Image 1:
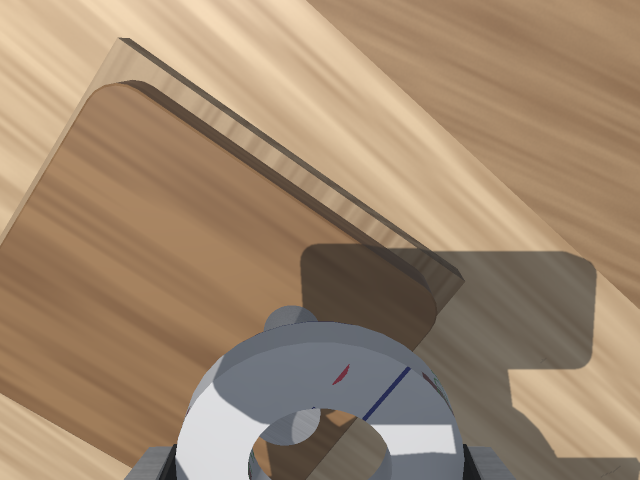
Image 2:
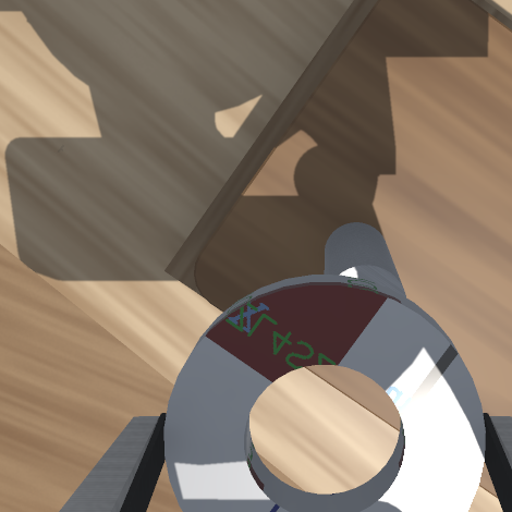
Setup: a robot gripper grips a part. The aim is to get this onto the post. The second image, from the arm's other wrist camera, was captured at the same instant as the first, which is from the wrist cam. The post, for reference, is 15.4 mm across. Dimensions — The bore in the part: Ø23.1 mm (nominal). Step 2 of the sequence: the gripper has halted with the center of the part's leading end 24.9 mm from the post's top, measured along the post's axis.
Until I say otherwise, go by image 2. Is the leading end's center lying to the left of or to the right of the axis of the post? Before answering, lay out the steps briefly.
Leading end at [324, 422], post at [365, 305]
Gap along the axis ≈ 24.9 mm
Pushed straight on, it lands at [324, 359]
Its miss has a component of 45.3 px to the left
Scale that way ≈ 5.37 px/mm
Offset = 45.3 / 5.37 = 8.4 mm
Final answer: left
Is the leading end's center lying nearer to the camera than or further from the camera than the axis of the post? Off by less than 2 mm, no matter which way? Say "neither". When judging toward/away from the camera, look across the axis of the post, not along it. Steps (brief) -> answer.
Image 2: leading end at [324, 422], post at [365, 305]
Image 1: leading end at [319, 441], post at [284, 414]
Let g be the gap along the axis, d the offset away from image 2's camera, and s the offset to the right in image 2
s ≈ -8.4 mm
In image 2 it looks 16.1 mm out along the axis: 0.31 g + 0.95 d + 0.1 s = 16.1
In image 1 it looks 4.0 mm out along the axis: 0.54 g - 0.83 d + 0.15 s = 4.0
Solving: g = 24.7 mm, d = 9.8 mm
Final answer: further
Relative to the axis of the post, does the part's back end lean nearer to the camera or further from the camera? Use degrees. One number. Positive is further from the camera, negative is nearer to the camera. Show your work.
If it were straight, the part would be seen about 26° from end-on
It's seen about 24° from end-on
Its back end leans 26 - 24 = 2° nearer to the camera, so its leading end points further from the camera
Final answer: -2
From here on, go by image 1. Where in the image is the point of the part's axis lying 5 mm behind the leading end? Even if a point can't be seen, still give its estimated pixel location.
[319, 461]
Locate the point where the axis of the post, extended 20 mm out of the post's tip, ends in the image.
[278, 475]
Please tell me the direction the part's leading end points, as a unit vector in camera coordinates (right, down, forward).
[-0.01, -0.34, 0.94]
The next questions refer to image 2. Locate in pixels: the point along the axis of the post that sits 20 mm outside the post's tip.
[373, 344]
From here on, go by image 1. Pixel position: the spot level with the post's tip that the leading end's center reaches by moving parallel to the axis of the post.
[319, 370]
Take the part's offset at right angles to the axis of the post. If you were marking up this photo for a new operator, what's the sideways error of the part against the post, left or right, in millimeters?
Right, 7.0 mm
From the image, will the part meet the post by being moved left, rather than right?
Yes
